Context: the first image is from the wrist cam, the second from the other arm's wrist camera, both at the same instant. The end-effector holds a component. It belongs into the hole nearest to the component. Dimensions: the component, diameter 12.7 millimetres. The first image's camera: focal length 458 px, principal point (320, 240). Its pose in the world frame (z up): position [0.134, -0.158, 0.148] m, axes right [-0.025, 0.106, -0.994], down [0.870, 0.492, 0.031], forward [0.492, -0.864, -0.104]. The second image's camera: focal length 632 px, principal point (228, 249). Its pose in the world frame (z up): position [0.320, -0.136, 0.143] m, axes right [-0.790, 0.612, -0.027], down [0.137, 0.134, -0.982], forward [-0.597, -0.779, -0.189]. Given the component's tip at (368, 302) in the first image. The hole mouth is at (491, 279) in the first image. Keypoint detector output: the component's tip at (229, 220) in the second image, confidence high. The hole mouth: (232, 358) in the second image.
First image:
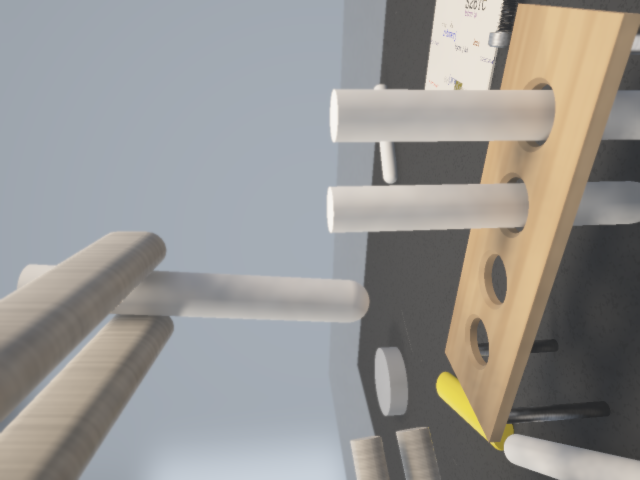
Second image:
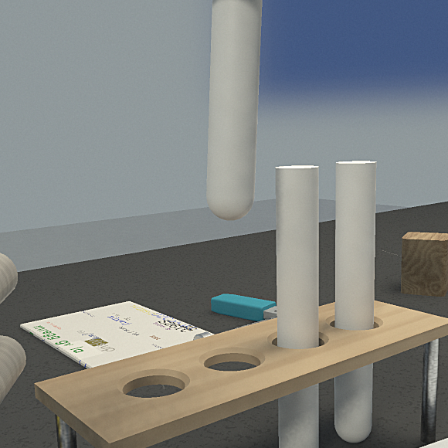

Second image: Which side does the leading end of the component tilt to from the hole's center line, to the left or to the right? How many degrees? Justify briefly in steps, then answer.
Leading end at (229, 220)
50 mm back along its center line: (236, 25)
If it were straight, that would be at (224, 22)
The difference has a component of 12.2 px to the right
At about 3.95 px/mm, that's 12.2 / 3.95 = 3.1 mm
Its tail end leans asin(3.1 / 50) = 4° that way, so its leading end points to the left
So: left, 4°
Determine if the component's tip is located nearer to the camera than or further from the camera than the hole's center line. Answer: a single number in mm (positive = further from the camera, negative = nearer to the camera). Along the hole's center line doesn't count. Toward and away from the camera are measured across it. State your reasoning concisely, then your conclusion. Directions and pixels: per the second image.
The second image: leading end at (229, 220), hole at (232, 358)
The first image: leading end at (368, 302), hole at (491, 279)
Let g be the gap along the axis, d the offset away from the second image's camera, and s the offset to the right in the second image
s ≈ 0.3 mm
In the second image it looks 36.2 mm out along the axis: 0.94 g + 0.35 d = 36.2
In the first image it looks 5.2 mm across the axis (down is positive): -0.96 d - 0.29 s = 5.2
Solving: g = 40.6 mm, d = -5.5 mm
So: -5.5
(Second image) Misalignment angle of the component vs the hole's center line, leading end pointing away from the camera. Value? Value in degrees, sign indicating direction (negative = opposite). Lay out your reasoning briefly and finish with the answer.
If it were straight, the component would be seen about 82° from end-on
It's seen about 86° from end-on
Its tail end leans 86 - 82 = 4° further from the camera, so its leading end points nearer to the camera
So: -4
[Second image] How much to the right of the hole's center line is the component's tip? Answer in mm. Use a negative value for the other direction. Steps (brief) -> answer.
Leading end at (229, 220), hole at (232, 358)
Gap along the axis ≈ 40.8 mm
Pushed straight in, it lands at (233, 365)
Its miss has a component of 1.2 px to the right
Scale that way ≈ 3.55 px/mm
Offset = 1.2 / 3.55 = 0.3 mm
So: 0.3
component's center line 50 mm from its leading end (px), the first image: (199, 294)
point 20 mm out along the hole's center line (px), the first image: (431, 282)
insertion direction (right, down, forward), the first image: [0.99, -0.03, 0.10]
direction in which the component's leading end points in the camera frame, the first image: [0.99, 0.06, 0.13]
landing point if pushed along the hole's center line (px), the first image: (496, 296)
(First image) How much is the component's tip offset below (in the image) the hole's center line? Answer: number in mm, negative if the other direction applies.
5.3
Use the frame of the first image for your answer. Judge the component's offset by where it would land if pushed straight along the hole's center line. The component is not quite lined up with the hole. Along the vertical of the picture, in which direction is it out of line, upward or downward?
Downward
